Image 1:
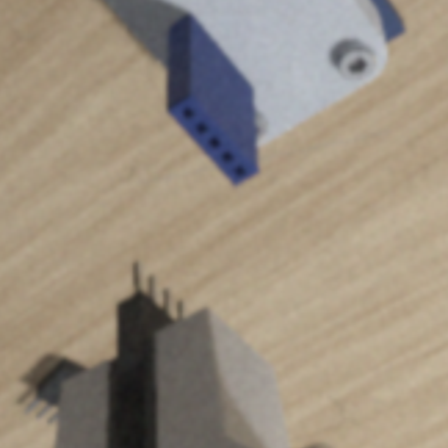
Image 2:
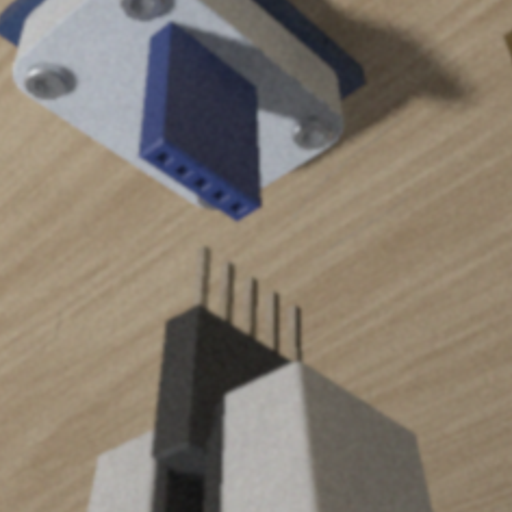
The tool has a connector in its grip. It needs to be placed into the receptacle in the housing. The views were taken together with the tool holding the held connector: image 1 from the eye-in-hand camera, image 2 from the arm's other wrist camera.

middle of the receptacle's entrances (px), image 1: (213, 143)
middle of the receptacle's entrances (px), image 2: (202, 184)
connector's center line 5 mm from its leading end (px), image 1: (168, 313)
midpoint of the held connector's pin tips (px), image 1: (167, 290)
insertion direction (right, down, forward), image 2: [0.00, -0.69, 0.72]
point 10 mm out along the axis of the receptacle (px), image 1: (214, 182)
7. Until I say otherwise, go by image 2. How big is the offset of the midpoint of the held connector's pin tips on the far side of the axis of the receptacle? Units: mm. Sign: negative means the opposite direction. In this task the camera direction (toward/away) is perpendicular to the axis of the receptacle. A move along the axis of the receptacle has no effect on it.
-11
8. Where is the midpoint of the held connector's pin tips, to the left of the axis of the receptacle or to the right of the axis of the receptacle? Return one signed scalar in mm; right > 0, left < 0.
6
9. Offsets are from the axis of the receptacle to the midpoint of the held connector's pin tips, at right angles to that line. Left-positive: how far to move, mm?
6 mm
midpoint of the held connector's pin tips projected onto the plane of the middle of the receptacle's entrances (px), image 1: (169, 193)
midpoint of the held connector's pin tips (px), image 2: (251, 279)
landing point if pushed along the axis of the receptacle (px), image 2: (246, 126)
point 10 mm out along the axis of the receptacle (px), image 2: (200, 243)
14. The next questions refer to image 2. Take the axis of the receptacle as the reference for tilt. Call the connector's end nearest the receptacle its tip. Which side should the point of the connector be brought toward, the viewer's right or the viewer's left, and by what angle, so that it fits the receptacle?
The viewer's left, 3°
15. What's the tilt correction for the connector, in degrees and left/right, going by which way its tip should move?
3° left
